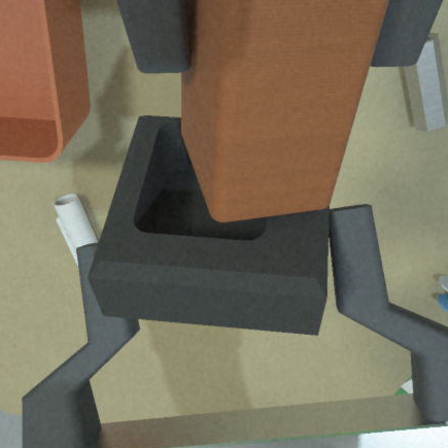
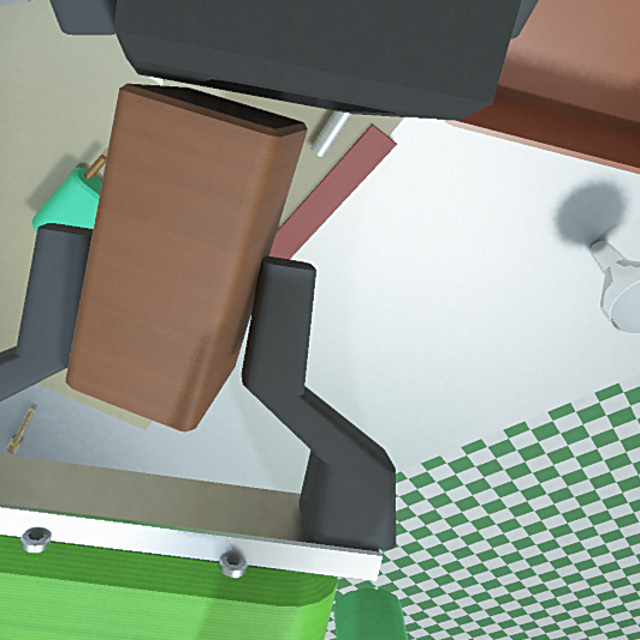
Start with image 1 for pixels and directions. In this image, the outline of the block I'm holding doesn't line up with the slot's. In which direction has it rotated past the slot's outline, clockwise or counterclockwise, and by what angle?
Counterclockwise, 22°.

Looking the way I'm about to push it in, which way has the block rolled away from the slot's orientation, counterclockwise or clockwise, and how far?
Counterclockwise, 22°.

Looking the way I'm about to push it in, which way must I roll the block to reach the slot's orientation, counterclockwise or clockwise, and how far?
Clockwise, 22°.

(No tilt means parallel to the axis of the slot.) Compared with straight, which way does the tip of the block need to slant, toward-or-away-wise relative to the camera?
Away from the camera

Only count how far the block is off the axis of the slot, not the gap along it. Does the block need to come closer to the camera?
No.

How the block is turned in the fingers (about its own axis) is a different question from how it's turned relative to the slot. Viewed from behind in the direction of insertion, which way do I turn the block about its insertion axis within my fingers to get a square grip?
Clockwise

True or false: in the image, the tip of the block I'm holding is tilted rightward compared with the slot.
False

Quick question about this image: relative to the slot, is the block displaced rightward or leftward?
It's displaced rightward.

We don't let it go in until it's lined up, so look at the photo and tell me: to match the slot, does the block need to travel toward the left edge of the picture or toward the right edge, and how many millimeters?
Toward the left edge, 9 mm
